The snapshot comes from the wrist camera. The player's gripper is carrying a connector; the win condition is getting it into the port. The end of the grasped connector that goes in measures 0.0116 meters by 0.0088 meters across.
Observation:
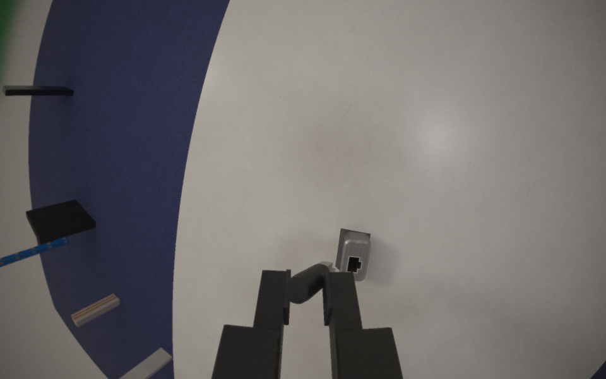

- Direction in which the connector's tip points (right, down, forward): [0.35, 0.13, 0.93]
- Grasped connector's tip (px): [326, 270]
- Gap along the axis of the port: 27.8 mm
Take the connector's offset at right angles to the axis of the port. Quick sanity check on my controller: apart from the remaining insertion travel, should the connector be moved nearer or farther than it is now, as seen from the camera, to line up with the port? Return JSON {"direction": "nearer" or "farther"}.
{"direction": "farther"}
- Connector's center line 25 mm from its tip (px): [314, 278]
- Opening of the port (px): [353, 264]
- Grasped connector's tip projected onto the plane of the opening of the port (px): [329, 252]
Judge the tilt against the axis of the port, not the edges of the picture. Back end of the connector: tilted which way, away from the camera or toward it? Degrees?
Toward the camera, 18°
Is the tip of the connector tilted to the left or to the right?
The tip is tilted to the right.
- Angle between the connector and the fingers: 40°
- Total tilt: 21°
